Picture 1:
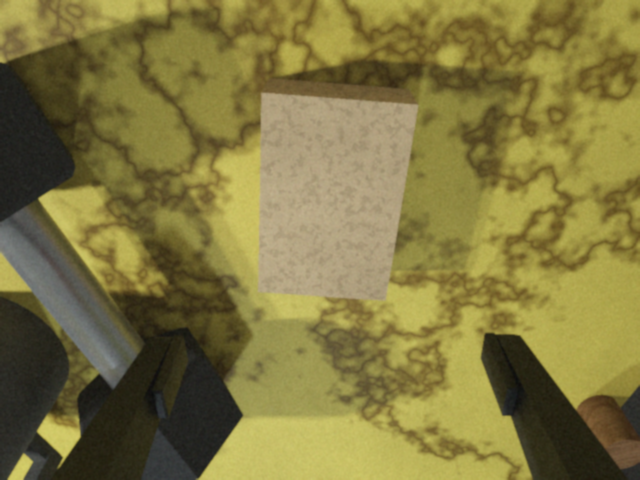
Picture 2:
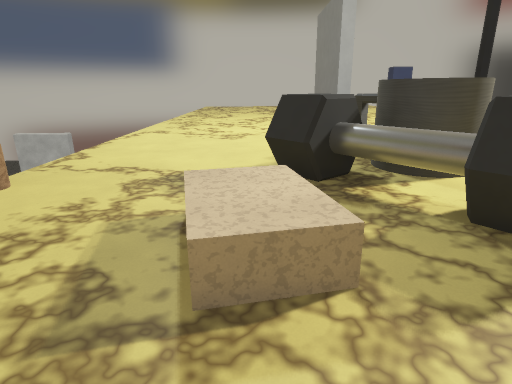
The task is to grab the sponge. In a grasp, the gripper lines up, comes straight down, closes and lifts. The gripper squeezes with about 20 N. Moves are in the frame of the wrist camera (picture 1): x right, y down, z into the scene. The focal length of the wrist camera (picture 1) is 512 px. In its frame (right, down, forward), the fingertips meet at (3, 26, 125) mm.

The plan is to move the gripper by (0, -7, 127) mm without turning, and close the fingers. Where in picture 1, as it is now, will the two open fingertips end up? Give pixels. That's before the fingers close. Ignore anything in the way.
(252, 279) and (399, 277)

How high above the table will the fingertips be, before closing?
9 mm

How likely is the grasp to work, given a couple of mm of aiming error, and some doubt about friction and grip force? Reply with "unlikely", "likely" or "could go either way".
could go either way

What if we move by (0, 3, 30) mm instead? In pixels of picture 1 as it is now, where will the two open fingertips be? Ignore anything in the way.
(211, 337) and (450, 335)

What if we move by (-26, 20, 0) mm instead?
(81, 429) and (376, 427)

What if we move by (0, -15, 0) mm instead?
(186, 286) and (481, 283)

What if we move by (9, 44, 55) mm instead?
(252, 439) and (457, 438)
